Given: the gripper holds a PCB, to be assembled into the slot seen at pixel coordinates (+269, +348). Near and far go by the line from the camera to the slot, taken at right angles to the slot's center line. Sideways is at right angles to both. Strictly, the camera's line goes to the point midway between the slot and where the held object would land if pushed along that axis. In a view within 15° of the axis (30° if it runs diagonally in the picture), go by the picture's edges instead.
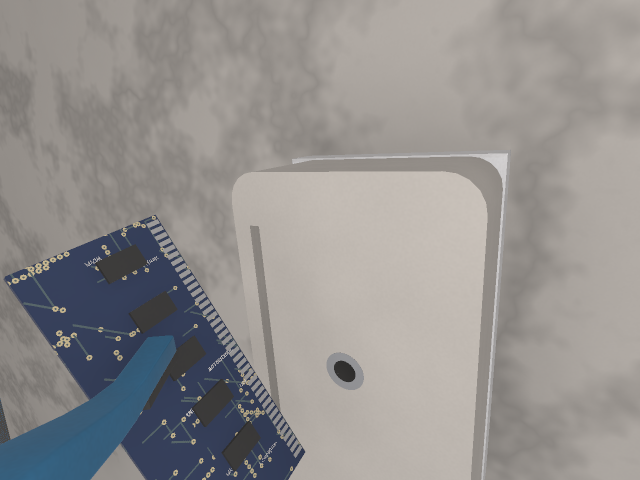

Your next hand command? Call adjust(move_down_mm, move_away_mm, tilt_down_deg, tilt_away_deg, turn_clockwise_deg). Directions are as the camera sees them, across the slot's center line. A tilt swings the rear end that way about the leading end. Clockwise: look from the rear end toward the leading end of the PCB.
adjust(9.2, 7.9, -5, -5, 26)
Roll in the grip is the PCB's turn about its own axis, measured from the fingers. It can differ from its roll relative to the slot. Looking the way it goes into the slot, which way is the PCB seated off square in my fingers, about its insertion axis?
Counterclockwise
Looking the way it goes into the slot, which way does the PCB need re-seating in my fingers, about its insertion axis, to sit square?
Clockwise
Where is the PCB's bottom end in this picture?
(232,339)
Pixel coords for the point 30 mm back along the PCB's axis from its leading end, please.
(142,419)
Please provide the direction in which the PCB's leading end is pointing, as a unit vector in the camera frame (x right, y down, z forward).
[0.50, -0.40, 0.77]
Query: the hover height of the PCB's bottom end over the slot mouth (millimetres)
14.9 mm
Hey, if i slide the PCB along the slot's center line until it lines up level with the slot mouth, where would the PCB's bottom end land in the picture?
(265,315)
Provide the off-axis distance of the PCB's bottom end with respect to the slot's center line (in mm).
12.2 mm
